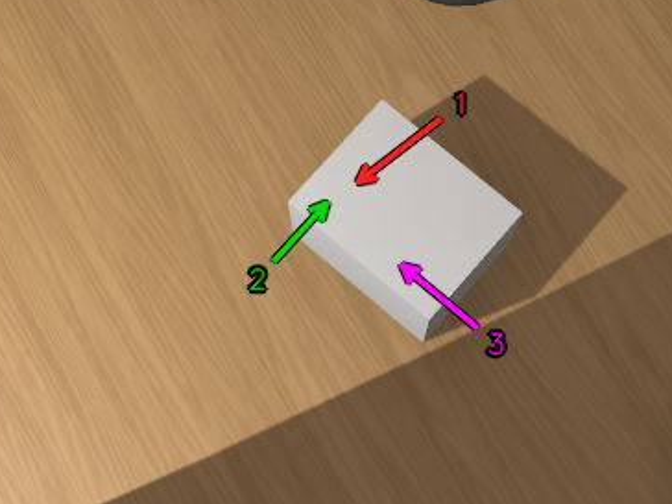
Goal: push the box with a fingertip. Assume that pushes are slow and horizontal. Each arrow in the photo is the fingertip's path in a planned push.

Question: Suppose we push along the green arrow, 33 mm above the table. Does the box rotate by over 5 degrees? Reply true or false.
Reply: true
